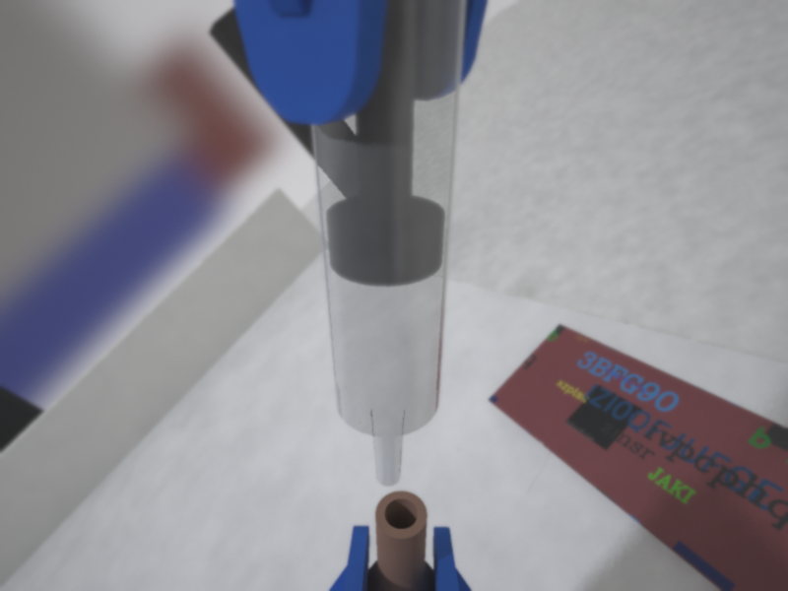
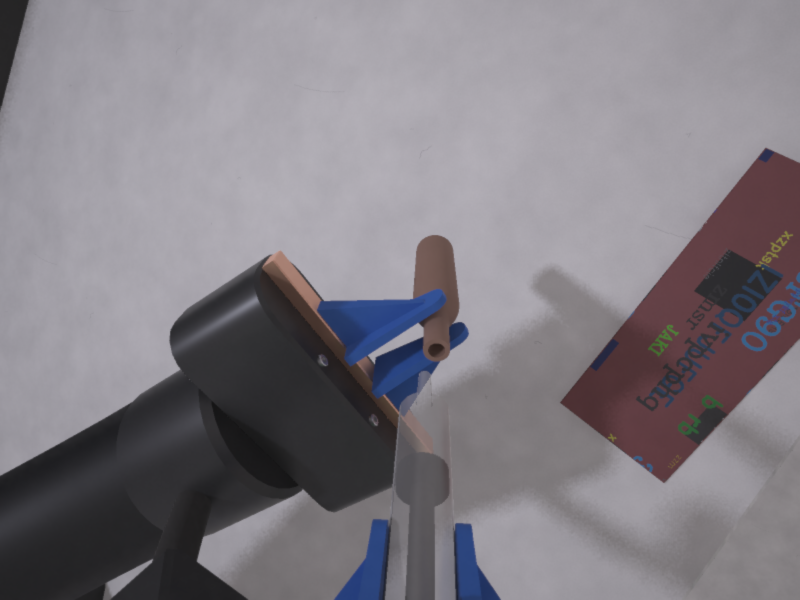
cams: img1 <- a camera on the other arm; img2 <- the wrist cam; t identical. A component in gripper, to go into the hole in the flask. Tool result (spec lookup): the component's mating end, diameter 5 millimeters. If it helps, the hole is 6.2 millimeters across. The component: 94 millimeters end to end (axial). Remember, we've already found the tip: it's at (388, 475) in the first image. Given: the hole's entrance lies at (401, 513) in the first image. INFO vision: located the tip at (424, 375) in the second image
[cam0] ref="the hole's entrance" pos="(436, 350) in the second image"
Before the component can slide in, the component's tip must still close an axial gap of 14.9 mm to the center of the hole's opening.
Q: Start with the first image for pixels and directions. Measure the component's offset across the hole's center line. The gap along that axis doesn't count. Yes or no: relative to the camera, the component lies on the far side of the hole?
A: No
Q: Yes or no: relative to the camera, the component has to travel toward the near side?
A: No
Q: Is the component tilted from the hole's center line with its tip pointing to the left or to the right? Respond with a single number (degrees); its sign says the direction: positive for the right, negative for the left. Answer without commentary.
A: 0
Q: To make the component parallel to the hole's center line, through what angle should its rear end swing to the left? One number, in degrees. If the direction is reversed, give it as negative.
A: 0
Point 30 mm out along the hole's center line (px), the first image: (401, 391)
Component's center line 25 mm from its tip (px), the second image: (423, 430)
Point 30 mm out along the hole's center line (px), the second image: (437, 406)
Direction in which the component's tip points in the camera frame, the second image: [0.06, -0.48, 0.88]
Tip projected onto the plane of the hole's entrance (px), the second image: (425, 350)
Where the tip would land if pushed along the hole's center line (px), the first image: (389, 530)
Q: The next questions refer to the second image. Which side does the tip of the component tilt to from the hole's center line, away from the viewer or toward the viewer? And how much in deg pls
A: 0 degrees
